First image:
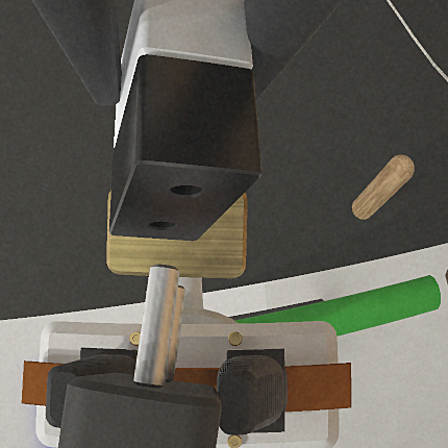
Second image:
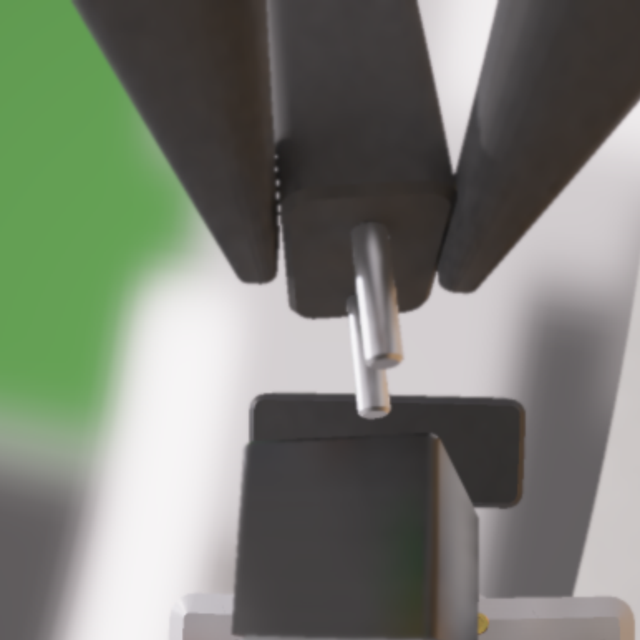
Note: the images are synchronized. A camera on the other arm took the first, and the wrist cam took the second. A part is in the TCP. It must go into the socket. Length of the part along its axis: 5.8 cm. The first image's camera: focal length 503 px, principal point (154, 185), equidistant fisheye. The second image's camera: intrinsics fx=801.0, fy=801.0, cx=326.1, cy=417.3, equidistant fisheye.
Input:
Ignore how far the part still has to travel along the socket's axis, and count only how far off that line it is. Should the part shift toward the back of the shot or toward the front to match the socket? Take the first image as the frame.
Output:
Toward the back
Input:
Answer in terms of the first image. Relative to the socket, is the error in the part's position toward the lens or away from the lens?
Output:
Toward the lens
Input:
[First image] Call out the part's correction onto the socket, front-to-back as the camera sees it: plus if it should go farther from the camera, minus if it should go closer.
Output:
+3 mm
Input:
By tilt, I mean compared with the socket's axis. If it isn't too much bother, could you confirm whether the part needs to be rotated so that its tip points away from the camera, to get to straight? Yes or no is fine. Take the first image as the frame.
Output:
Yes
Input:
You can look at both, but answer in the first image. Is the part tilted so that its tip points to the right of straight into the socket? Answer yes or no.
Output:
yes
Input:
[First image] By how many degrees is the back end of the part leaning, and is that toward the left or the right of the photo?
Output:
7°, toward the left.
